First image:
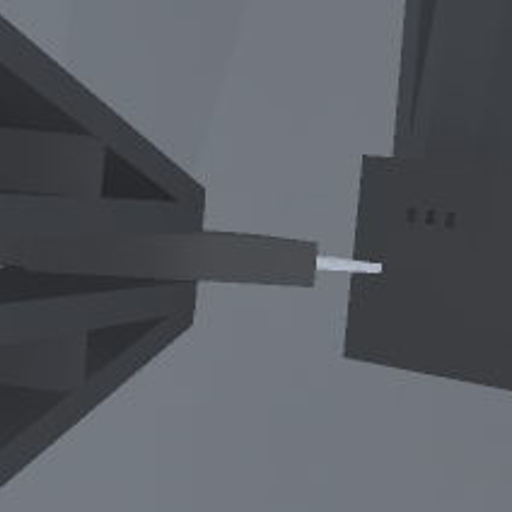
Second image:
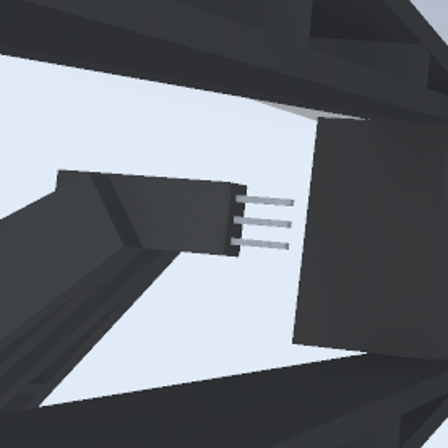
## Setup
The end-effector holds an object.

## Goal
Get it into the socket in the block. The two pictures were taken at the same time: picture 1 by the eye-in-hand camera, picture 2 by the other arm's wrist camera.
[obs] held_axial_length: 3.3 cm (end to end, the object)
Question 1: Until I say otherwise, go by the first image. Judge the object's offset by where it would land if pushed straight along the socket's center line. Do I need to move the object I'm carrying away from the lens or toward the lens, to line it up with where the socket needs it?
I need to move it away from the lens.

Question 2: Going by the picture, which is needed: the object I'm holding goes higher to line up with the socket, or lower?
higher
